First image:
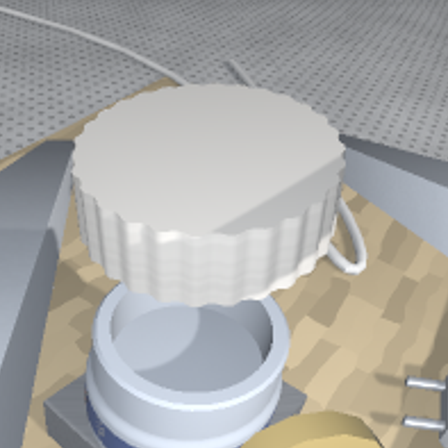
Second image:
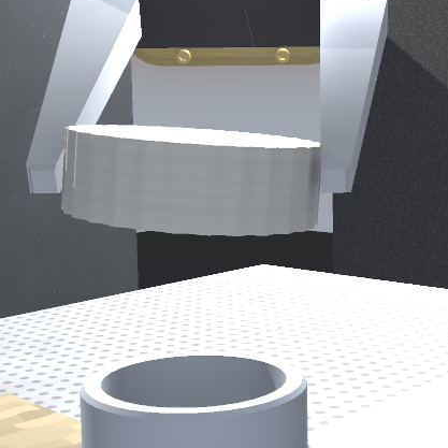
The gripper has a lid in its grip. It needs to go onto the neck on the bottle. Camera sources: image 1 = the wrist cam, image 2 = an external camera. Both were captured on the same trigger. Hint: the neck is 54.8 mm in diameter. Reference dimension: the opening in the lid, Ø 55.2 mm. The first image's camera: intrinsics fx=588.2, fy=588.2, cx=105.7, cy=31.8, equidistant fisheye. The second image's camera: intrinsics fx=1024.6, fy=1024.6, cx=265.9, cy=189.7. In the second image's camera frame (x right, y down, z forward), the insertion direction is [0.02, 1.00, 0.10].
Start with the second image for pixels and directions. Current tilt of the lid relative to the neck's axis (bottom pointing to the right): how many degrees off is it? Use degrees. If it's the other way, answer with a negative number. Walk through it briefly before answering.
Bottom at (190, 214)
10 mm back along its center line: (193, 172)
If it were straight, that would be at (189, 172)
The difference has a component of 3.7 px to the right
At about 4.24 px/mm, that's 3.7 / 4.24 = 0.9 mm
Its rear end leans asin(0.9 / 10) = 5° that way, so its bottom points to the left
Answer: -5
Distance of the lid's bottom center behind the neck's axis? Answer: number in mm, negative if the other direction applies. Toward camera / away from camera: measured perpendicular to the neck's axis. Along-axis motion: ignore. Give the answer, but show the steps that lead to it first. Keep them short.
The second image: bottom at (190, 214), neck at (194, 379)
The first image: bottom at (207, 212), neck at (192, 326)
Let g be the gap along the axis, d the offset away from the second image's camera, and s the offset to the right in the second image
s ≈ 0.1 mm
In the second image it looks 38.4 mm out along the axis: 0.96 g + 0.27 d = 38.4
In the first image it looks 27.2 mm out along the axis: 0.65 g - 0.71 d - 0.27 s = 27.2
Solving: g = 40.4 mm, d = -1.4 mm
Answer: -1.4
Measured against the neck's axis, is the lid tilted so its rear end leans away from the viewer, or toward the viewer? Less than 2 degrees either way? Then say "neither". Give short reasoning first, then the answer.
If it were straight, the lid would be seen about 83° from end-on
It's seen about 82° from end-on
Its rear end leans 83 - 82 = 1° toward the viewer, so its bottom points away from the viewer
Answer: neither
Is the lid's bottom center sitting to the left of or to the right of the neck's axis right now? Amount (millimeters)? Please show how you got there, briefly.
Bottom at (190, 214), neck at (194, 379)
Gap along the axis ≈ 40.4 mm
Pushed straight on, it lands at (194, 381)
Its miss has a component of 0.5 px to the right
Scale that way ≈ 4.14 px/mm
Offset = 0.5 / 4.14 = 0.1 mm
Answer: 0.1 mm right
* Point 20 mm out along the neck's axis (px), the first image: (200, 277)
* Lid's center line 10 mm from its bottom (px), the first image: (207, 177)
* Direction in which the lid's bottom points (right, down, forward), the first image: [0.08, 0.93, 0.36]
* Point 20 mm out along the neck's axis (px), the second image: (192, 298)
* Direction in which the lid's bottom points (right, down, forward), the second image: [-0.07, 0.99, 0.11]
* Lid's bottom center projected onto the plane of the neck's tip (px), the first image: (190, 322)
